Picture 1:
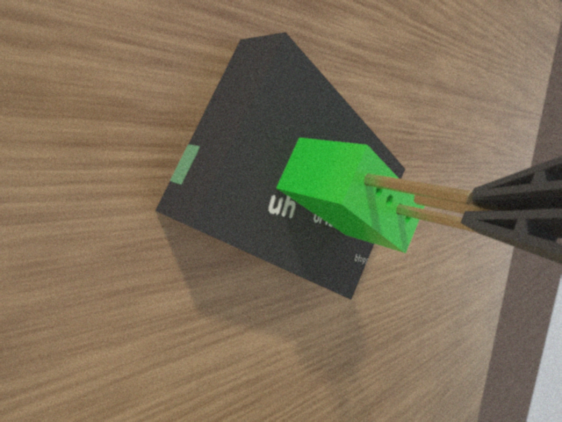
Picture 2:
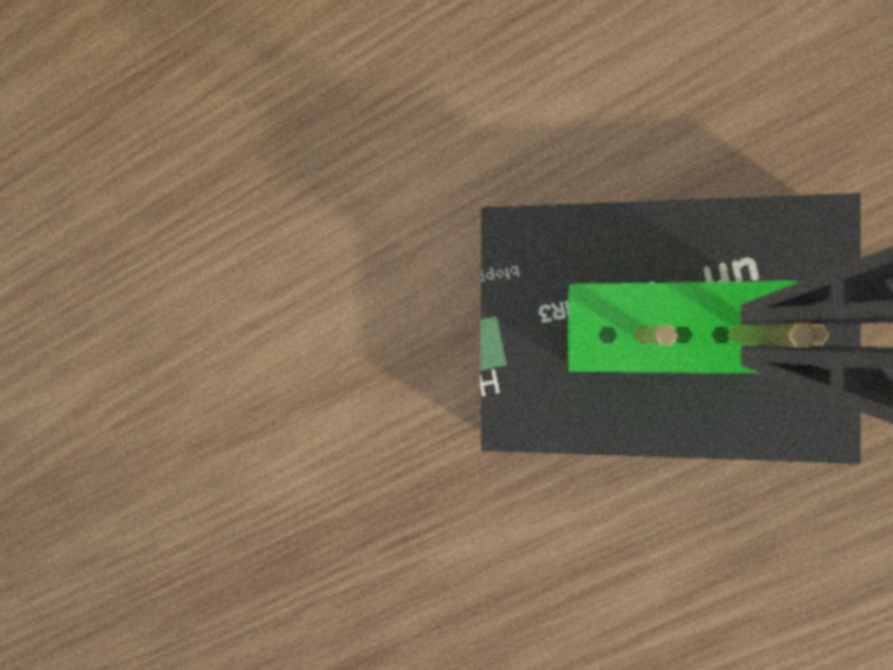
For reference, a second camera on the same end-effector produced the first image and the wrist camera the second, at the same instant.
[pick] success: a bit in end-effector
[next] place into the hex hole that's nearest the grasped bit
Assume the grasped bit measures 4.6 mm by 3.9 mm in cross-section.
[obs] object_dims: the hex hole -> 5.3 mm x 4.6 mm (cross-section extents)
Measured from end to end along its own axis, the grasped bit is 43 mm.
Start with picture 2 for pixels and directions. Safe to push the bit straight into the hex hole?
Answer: Yes. It's lined up and straight, so slide it straight in.
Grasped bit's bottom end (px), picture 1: (416, 197)
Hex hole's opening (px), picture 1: (379, 190)
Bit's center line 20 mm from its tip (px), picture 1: (473, 209)
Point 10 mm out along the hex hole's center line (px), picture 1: (402, 194)
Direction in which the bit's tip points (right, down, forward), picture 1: [-0.68, -0.20, 0.70]
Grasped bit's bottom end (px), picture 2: (737, 334)
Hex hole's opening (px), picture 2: (721, 335)
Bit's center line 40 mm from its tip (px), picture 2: (797, 335)
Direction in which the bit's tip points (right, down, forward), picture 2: [0.19, 0.00, 0.98]
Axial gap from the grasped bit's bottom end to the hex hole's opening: 16 mm
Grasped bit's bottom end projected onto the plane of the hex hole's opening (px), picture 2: (722, 334)
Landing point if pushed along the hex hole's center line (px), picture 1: (378, 190)
